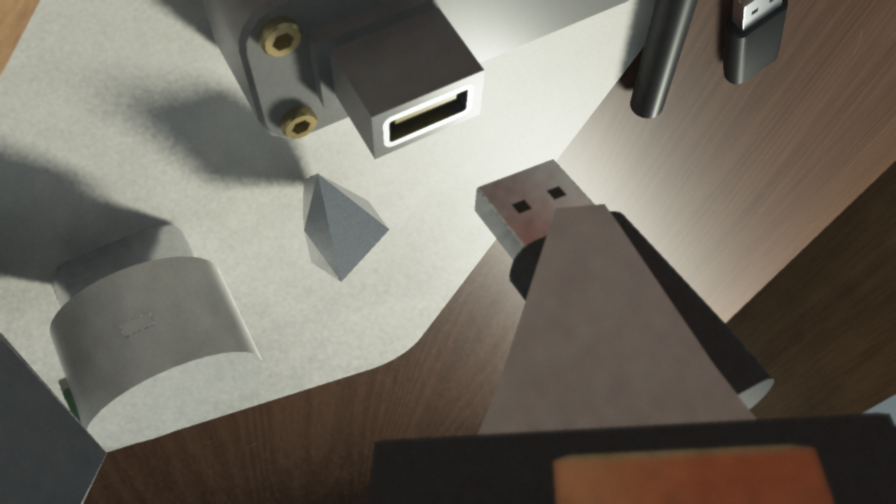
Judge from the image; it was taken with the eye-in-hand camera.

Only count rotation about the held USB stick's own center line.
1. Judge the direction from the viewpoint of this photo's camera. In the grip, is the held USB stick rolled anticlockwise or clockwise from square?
clockwise
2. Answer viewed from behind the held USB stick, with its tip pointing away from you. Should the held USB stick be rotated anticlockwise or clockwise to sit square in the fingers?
anticlockwise
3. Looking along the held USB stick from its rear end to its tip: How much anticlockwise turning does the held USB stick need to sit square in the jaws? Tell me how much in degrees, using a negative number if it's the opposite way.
6
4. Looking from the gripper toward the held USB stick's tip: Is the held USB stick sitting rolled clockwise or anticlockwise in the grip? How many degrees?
6° clockwise
